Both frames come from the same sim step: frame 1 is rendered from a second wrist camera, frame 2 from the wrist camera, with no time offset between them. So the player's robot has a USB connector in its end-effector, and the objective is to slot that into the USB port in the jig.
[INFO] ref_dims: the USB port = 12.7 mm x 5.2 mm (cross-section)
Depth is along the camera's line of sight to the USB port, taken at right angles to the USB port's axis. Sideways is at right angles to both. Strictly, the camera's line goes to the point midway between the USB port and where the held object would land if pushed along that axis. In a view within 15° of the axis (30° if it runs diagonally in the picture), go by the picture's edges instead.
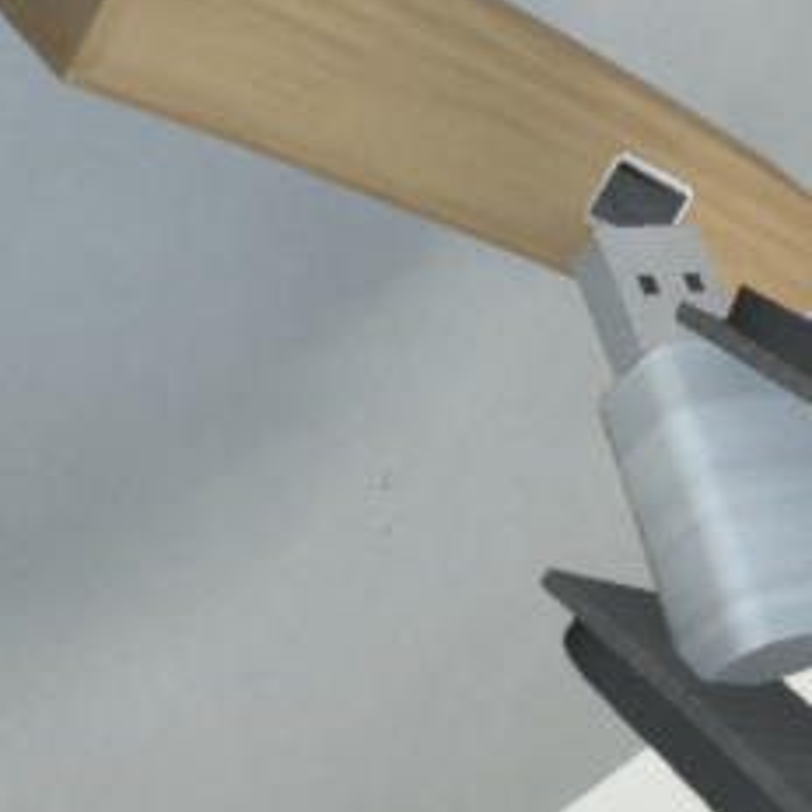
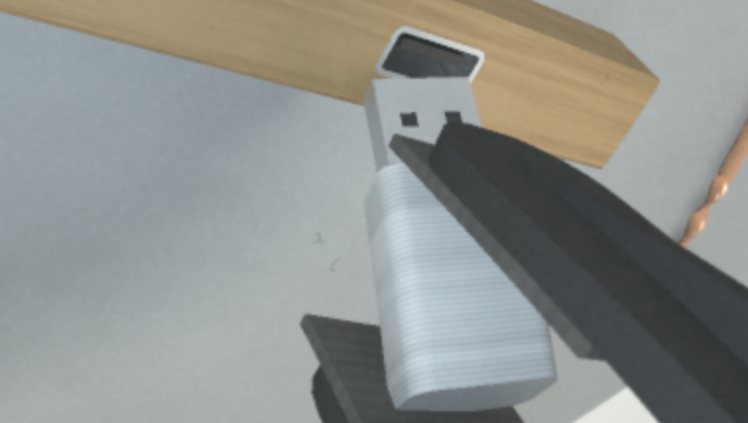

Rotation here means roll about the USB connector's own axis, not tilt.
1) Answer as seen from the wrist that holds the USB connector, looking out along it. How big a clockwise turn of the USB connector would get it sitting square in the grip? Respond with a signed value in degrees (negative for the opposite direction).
23.2
